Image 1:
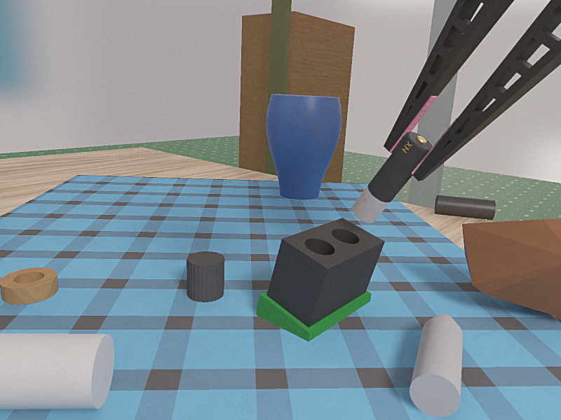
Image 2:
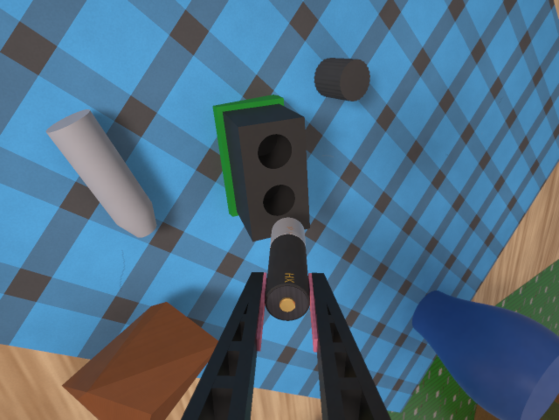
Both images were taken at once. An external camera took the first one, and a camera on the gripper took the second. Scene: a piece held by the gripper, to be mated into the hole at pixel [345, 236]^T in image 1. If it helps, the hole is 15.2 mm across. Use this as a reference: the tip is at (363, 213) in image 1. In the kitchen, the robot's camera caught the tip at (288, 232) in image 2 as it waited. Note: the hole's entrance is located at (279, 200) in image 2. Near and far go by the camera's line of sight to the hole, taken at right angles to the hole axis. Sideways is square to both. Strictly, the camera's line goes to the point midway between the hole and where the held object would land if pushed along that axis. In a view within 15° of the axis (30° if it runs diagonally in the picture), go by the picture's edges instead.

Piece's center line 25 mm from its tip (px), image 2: (287, 262)
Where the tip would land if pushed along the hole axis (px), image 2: (279, 220)
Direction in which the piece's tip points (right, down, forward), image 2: [0.01, -0.39, 0.92]

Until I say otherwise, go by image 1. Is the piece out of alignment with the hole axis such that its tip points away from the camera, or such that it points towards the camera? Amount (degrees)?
12° away

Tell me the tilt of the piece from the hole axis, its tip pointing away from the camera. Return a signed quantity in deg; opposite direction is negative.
12
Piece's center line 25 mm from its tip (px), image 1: (389, 179)

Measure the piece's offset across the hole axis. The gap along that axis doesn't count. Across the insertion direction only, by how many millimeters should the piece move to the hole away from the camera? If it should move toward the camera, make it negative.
-8.9 mm

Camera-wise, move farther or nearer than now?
Nearer
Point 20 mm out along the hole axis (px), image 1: (356, 202)
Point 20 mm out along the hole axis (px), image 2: (294, 219)

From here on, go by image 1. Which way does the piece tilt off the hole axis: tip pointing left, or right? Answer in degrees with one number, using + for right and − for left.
-16

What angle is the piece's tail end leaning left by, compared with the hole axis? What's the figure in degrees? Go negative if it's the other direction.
-16

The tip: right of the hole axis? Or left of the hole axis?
Right

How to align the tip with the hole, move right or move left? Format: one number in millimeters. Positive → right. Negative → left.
-4.9
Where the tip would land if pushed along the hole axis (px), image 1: (356, 232)
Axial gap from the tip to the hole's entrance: 11.7 mm

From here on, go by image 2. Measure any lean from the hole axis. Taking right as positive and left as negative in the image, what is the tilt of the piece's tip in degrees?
15°

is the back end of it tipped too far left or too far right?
left
